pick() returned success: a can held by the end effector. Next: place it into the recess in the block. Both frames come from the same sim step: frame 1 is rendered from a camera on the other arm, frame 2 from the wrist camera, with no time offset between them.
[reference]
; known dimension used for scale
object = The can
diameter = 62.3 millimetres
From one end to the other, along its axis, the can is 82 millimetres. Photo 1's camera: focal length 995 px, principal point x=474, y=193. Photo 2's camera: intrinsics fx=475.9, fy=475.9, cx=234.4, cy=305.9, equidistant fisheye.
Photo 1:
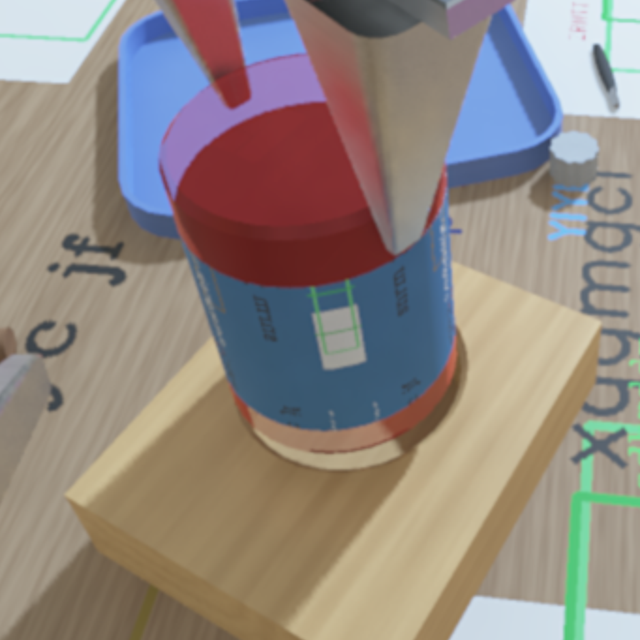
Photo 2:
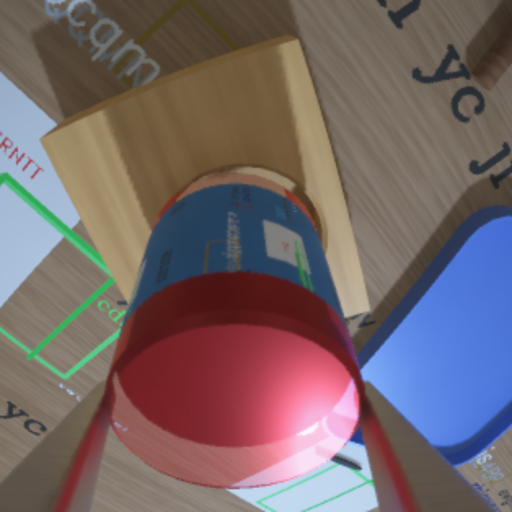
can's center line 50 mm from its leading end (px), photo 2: x=234, y=336
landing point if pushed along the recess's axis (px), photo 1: x=348, y=382
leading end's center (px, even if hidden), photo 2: x=234, y=250
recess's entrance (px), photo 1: x=351, y=367
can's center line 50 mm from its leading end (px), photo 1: x=320, y=232
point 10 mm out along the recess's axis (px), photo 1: x=347, y=346
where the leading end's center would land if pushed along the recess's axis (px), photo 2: x=234, y=236

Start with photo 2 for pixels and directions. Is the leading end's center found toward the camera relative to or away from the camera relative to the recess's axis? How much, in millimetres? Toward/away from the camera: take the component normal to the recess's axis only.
toward, 4 mm

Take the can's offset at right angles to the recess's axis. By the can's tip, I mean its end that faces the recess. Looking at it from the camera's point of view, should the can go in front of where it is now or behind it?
behind
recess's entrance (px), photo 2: x=243, y=244
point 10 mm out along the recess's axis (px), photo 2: x=243, y=257
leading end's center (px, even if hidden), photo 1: x=343, y=358
